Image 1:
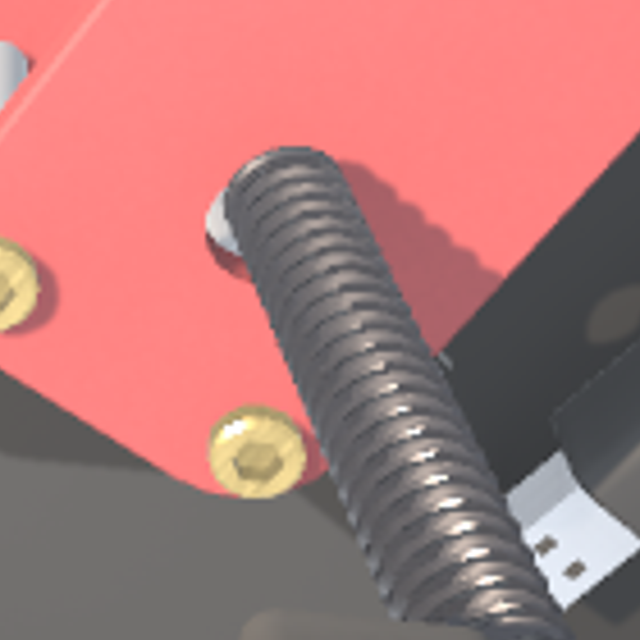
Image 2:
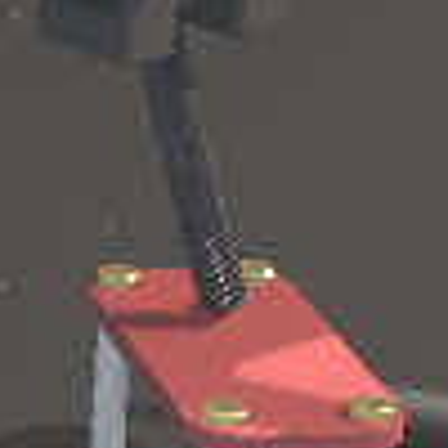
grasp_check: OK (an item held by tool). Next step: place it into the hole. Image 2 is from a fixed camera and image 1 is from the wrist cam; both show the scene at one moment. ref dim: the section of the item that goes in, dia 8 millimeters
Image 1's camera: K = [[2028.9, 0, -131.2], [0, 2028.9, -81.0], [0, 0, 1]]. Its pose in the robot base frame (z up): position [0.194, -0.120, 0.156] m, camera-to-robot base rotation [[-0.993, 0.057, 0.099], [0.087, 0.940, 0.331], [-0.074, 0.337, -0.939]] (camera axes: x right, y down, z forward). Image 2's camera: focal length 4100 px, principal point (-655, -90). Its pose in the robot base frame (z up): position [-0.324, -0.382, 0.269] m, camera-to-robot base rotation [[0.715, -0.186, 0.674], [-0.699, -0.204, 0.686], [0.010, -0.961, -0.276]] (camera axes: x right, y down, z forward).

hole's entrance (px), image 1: (268, 229)
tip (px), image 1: (282, 191)
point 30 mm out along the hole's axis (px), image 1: (334, 512)
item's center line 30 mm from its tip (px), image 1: (454, 572)
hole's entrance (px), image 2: (201, 312)
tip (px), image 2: (223, 303)
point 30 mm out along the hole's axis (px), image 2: (214, 126)
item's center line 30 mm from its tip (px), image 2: (179, 121)
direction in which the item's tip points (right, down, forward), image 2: [0.27, 0.94, 0.23]
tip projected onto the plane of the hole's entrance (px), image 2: (222, 320)
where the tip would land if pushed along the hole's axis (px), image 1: (276, 170)

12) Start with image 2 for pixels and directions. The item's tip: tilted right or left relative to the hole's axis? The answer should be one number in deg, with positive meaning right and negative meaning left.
16

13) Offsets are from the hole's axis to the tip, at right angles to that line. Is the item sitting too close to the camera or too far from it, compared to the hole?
Too close

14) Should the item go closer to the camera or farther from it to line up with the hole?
Farther
